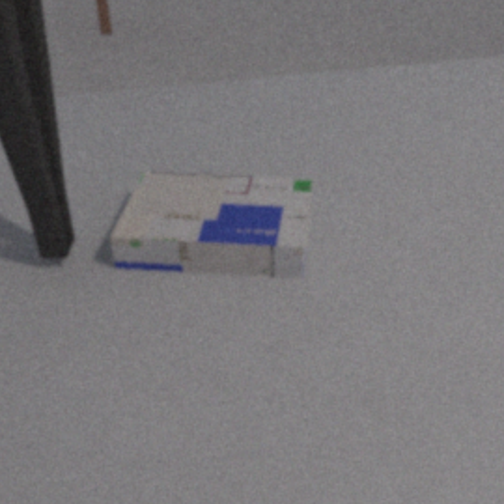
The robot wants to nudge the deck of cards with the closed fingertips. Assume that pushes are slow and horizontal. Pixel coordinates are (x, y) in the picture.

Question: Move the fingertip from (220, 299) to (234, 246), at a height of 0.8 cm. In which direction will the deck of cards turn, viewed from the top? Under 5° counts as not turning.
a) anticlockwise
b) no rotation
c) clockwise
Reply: a

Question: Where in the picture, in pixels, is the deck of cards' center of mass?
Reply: (218, 221)

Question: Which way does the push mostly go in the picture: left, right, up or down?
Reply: up
